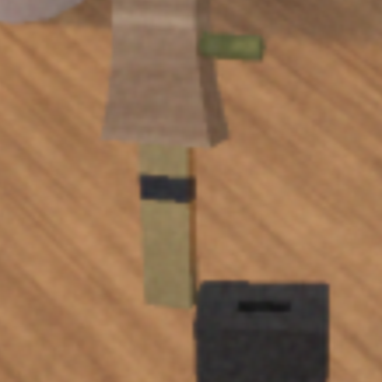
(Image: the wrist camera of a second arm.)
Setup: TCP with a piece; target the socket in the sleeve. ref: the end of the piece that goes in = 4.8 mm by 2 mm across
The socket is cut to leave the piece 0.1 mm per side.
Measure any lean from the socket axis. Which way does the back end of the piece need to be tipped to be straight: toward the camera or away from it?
The back end needs to be tipped toward the camera.
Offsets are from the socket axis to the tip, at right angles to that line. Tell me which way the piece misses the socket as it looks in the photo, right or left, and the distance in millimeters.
Left, 8.9 millimeters
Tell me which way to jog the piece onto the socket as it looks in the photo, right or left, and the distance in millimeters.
Right, 8.9 millimeters
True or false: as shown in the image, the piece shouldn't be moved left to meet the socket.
True
